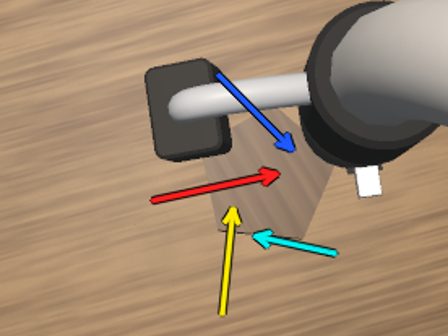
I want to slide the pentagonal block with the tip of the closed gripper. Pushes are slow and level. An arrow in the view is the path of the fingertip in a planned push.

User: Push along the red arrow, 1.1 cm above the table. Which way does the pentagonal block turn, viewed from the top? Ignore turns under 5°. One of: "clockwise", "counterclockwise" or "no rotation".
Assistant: no rotation
